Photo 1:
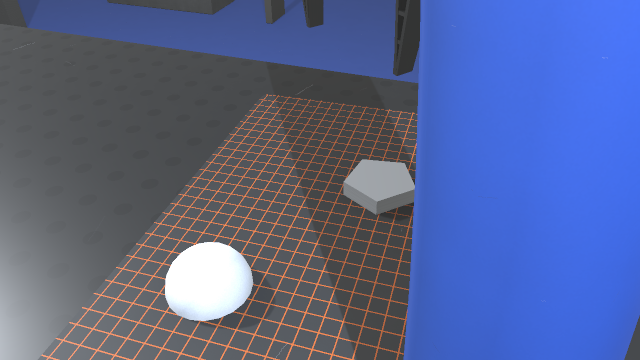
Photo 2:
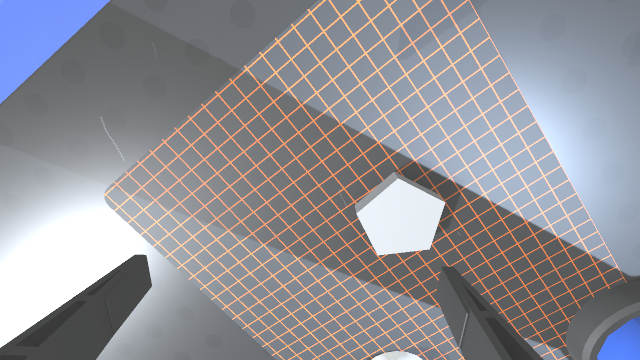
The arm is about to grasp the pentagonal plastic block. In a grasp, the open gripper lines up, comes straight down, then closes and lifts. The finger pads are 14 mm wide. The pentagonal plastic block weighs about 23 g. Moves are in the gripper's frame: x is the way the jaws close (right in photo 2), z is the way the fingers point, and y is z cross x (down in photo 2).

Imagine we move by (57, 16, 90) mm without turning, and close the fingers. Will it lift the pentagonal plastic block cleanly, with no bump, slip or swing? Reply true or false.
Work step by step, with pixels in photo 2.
Open fingertips: (311, 211) and (478, 217)
Their height above the table: 6 mm
Way in: clear.
The fingers overlap it by 7 mm from their tips.
Width at the pads: 52 mm
Once gripped, the pads press on it head-on.
Weight: about 23 g
Center of mass: (399, 216), 2 mm horizontally from the middle of where it's gripped
The pads can hold that.
Answer: true

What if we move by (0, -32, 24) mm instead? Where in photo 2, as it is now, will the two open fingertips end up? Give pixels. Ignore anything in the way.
(168, 170) and (431, 179)

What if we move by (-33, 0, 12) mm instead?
(84, 250) and (347, 260)

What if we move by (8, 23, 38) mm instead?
(210, 264) and (423, 272)

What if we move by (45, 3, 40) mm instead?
(282, 229) and (502, 237)

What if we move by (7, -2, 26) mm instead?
(195, 232) and (436, 242)

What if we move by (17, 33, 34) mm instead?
(227, 285) and (440, 294)
